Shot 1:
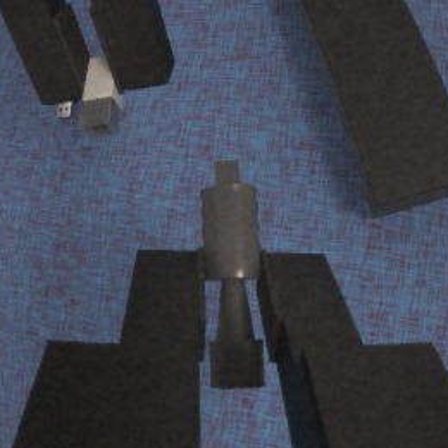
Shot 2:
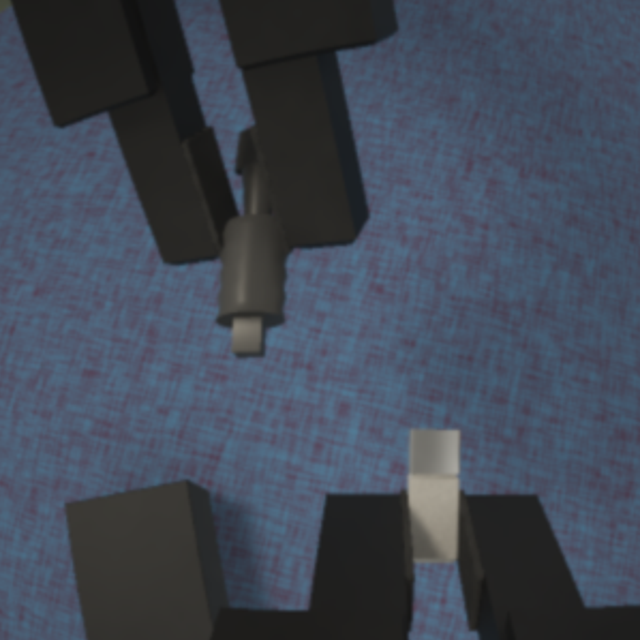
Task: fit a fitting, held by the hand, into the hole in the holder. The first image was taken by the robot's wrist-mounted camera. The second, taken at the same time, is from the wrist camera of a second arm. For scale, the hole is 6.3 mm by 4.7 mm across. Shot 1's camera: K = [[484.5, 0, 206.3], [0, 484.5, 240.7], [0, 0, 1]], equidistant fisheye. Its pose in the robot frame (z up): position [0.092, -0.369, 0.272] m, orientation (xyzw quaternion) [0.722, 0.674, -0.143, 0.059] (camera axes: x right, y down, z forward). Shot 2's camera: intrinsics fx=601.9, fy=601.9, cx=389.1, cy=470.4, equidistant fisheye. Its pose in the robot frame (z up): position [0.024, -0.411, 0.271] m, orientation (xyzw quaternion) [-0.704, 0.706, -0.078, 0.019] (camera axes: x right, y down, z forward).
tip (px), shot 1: [227, 163]
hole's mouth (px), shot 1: [98, 129]
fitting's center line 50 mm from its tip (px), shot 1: [237, 379]
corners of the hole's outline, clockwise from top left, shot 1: [84, 127], [105, 123], [112, 132], [91, 135]
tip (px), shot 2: [248, 355]
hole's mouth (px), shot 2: [433, 429]
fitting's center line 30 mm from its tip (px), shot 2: [258, 214]
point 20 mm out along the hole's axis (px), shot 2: [434, 320]
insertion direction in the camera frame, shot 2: [-0.01, 1.00, 0.07]
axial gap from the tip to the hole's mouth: 13.7 mm
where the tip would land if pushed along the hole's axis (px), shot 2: [247, 428]
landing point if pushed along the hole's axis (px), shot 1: [226, 114]

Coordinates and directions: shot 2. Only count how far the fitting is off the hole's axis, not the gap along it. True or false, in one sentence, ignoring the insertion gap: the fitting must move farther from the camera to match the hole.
False, it must not move farther from the camera.

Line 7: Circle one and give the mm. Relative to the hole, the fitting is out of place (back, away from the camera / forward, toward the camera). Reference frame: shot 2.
Back, away from the camera, 3.3 mm

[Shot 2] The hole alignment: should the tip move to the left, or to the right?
right

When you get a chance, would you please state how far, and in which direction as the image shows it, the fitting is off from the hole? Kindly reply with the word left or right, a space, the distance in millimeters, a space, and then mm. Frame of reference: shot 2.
left 34.1 mm

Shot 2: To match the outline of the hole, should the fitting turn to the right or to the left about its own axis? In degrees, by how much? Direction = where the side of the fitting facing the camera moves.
Unclear from this view: probably between 7° left and 22° right. A closer look or another angle would help.

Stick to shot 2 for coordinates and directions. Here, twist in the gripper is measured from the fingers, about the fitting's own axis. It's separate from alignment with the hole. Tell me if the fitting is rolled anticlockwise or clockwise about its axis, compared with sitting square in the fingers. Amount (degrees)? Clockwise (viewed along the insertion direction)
Unclear from this view: probably between 7° clockwise and 22° anticlockwise. A closer look or another angle would help.

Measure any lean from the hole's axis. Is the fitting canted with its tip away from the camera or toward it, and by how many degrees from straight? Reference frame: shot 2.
Tip toward the camera, 10°

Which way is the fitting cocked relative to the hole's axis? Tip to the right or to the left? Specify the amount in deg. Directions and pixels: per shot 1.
left, 4°

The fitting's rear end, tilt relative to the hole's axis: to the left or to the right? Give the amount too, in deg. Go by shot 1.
right, 4°
